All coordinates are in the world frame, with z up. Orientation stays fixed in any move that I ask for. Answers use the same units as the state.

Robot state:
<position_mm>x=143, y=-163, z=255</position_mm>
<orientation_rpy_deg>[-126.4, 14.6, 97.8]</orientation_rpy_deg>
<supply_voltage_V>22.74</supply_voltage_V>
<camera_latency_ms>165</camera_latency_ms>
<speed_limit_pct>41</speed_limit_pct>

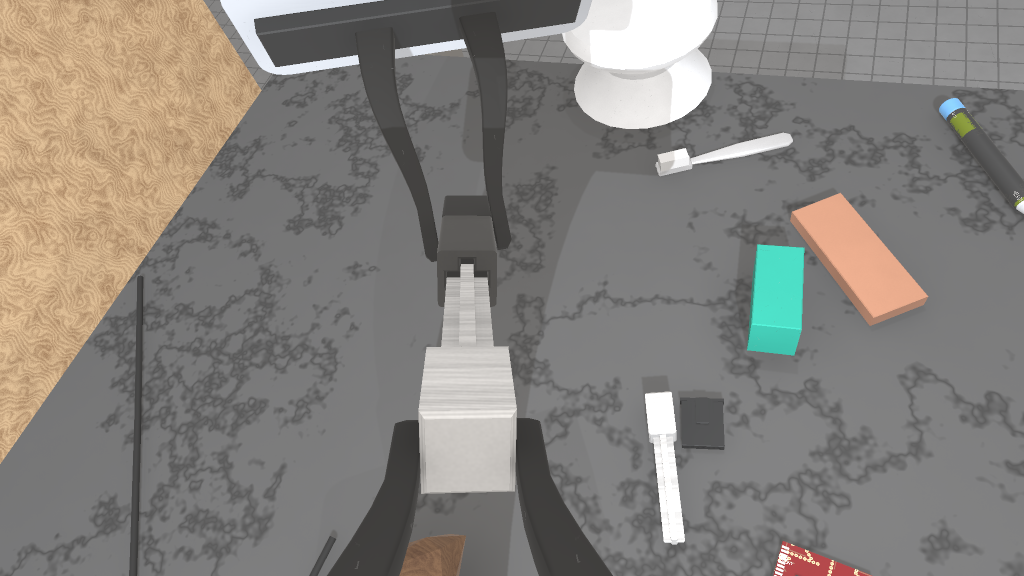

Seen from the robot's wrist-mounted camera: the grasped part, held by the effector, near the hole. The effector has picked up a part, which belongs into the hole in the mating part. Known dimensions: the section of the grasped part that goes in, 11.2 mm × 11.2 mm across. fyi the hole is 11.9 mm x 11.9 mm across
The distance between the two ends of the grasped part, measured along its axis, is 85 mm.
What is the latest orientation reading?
[-126.4, 14.6, 97.8]
